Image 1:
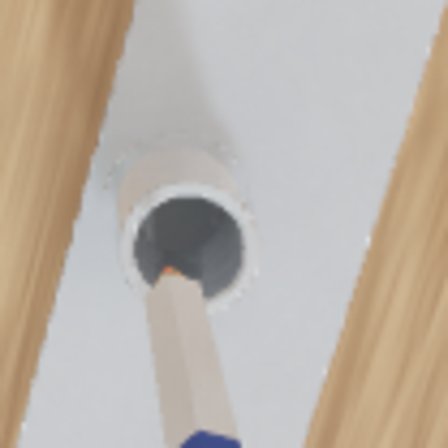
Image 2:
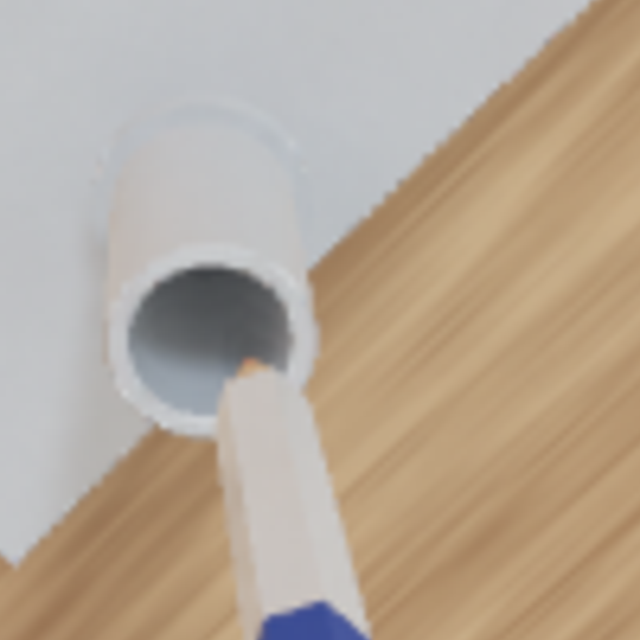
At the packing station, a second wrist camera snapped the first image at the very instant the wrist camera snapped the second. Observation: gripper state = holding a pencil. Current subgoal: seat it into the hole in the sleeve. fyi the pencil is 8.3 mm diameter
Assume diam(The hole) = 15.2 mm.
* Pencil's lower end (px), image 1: (168, 270)
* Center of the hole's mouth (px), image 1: (189, 250)
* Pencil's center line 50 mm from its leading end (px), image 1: (195, 402)
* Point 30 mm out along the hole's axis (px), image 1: (200, 295)
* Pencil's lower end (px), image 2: (250, 363)
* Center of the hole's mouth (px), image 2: (210, 344)
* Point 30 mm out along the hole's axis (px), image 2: (219, 477)
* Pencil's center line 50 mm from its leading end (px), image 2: (290, 560)
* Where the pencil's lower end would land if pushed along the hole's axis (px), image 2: (248, 342)
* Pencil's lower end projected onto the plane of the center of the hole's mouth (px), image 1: (167, 262)
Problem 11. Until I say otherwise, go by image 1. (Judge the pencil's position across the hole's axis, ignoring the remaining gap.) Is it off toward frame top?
No
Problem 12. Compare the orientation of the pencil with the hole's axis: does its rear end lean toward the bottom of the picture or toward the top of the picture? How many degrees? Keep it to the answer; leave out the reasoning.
Down, 5°
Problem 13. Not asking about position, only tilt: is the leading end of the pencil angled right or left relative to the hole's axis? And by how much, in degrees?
Left, 2°
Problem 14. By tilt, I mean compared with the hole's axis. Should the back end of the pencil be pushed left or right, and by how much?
Left, 2°
